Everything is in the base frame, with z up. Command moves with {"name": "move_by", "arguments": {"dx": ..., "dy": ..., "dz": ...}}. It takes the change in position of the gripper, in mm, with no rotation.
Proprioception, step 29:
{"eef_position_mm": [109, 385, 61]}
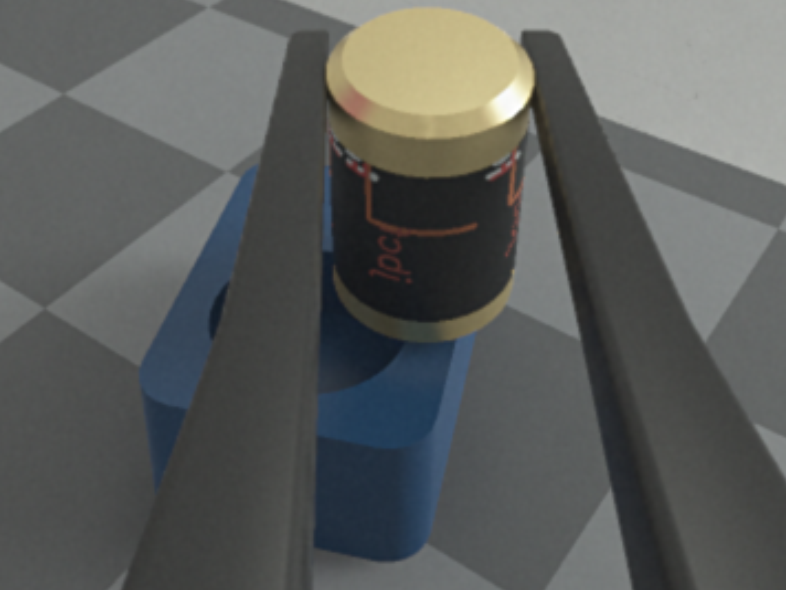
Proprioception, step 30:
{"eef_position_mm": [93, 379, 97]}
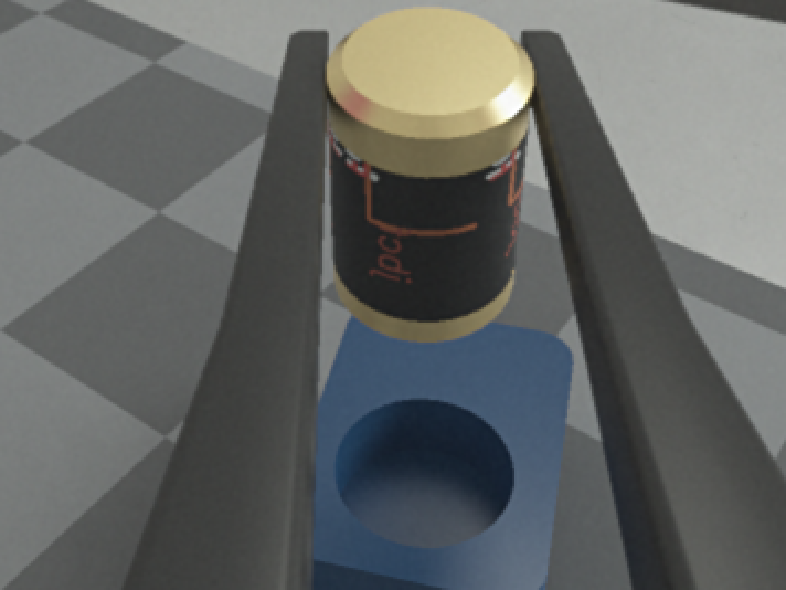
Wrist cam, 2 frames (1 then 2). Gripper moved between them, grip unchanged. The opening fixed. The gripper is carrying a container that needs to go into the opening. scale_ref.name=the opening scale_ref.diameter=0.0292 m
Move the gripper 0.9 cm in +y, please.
{"name": "move_by", "arguments": {"dx": 0, "dy": 9, "dz": 0}}
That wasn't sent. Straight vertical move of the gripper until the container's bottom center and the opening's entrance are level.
{"name": "move_by", "arguments": {"dx": 0, "dy": 0, "dz": -36}}
